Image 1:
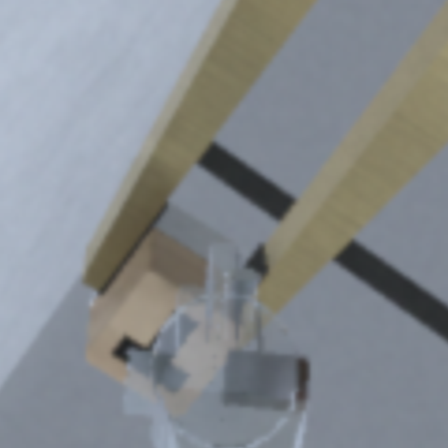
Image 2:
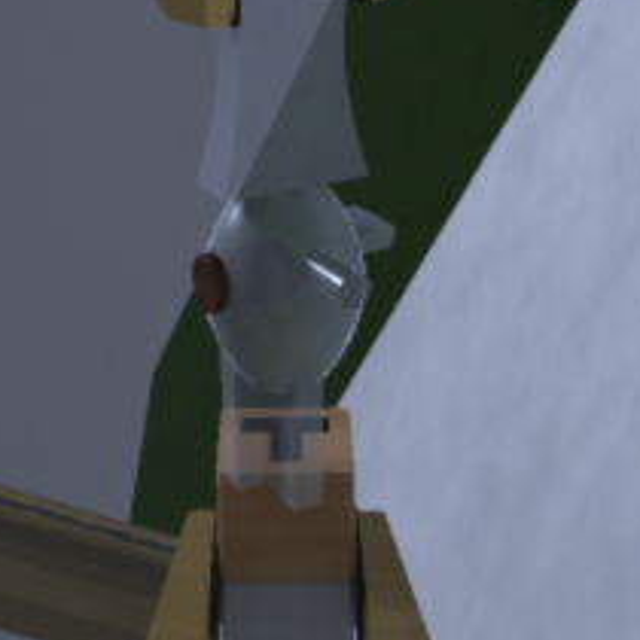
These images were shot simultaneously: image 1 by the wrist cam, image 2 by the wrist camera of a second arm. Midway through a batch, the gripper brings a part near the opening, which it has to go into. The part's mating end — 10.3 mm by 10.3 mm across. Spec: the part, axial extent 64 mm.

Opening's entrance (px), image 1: (164, 345)
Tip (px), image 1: (220, 276)
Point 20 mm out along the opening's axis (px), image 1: (164, 424)
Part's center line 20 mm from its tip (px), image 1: (224, 351)
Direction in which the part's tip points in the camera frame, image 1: [0.03, -0.29, 0.96]
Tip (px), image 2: (286, 486)
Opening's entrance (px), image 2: (285, 439)
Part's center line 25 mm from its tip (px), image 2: (283, 275)
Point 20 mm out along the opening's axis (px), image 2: (283, 282)
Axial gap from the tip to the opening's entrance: 1.2 mm
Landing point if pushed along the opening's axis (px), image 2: (286, 495)
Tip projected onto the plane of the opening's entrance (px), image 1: (219, 273)
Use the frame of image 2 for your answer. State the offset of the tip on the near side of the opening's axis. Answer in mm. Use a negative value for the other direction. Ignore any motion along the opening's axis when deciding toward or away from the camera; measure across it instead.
12.8
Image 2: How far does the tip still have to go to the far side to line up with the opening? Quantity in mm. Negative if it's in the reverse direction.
12.8
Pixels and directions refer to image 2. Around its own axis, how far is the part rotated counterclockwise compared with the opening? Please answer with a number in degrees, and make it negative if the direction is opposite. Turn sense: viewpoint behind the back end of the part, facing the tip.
27.8
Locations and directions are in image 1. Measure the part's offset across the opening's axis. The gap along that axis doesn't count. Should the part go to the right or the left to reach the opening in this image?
The left
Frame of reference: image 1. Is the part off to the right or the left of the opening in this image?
The right
